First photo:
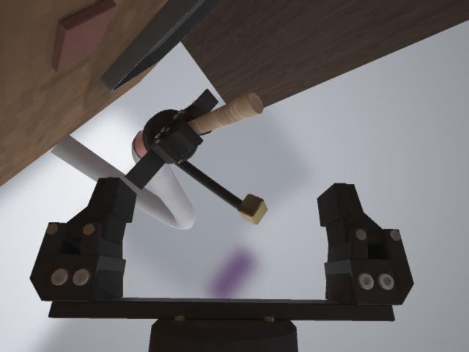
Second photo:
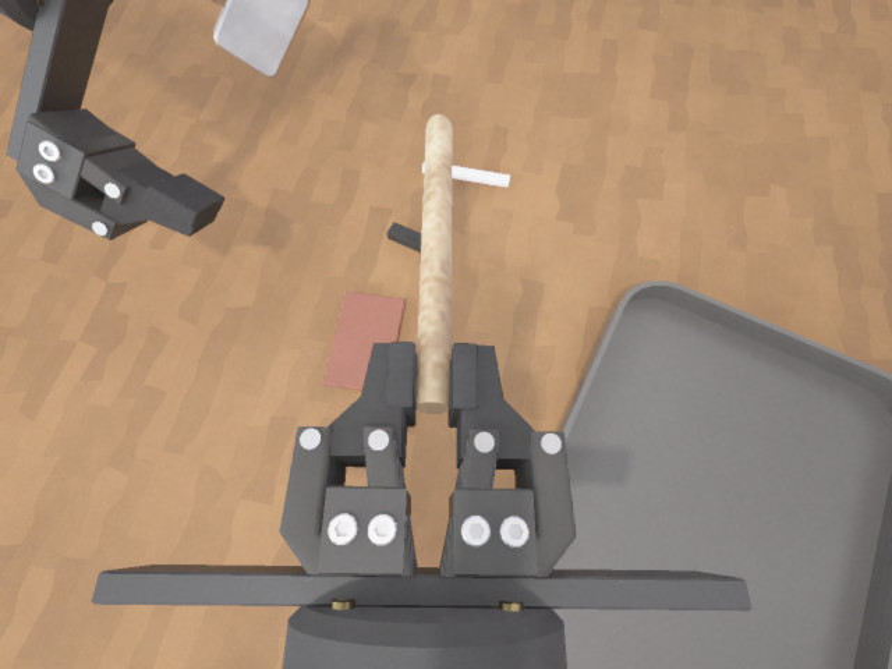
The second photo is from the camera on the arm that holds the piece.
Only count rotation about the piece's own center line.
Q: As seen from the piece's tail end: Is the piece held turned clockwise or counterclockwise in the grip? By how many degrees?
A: 4° counterclockwise
